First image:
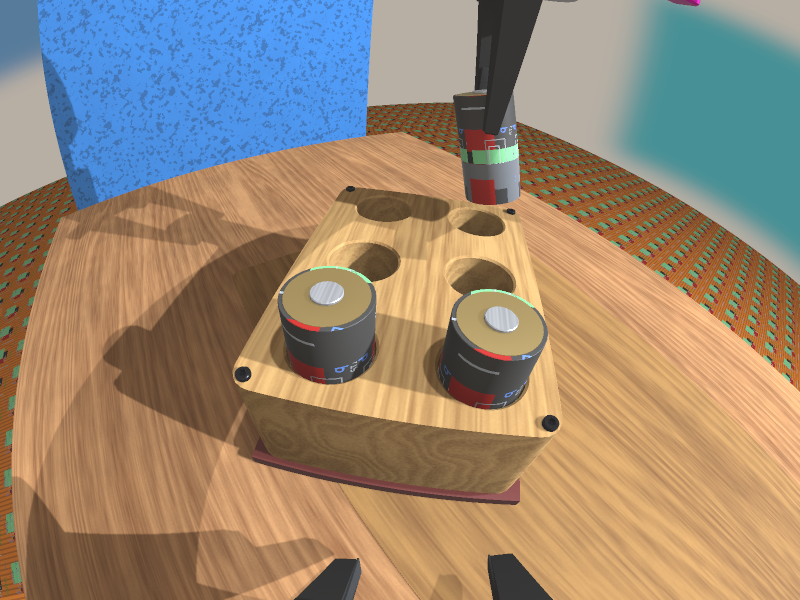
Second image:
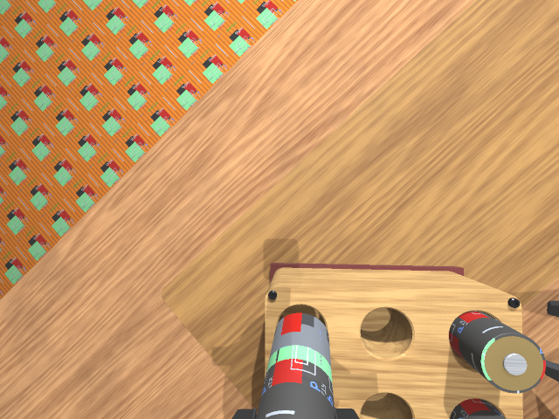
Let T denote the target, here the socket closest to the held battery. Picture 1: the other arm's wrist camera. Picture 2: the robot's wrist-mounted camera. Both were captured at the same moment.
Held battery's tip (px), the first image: (493, 195)
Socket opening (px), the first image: (476, 220)
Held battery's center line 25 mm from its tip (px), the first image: (489, 154)
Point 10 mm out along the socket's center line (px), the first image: (479, 206)
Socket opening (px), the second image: (301, 330)
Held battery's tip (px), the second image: (301, 335)
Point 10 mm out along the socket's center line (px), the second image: (301, 338)
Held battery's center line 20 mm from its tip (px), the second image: (299, 364)
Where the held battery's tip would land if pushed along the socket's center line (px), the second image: (301, 320)
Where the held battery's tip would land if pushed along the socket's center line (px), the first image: (487, 222)
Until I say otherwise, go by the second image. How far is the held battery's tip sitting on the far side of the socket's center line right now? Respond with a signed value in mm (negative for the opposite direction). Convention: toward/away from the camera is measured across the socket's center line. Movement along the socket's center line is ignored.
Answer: -6.4
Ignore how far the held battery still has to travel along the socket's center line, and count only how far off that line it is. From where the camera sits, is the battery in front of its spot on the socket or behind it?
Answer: in front
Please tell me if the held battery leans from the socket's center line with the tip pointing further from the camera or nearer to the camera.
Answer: Nearer
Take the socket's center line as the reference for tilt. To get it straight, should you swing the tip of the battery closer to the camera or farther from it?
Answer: farther
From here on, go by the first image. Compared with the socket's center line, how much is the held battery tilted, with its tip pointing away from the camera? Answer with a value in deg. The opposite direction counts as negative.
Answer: -1.8
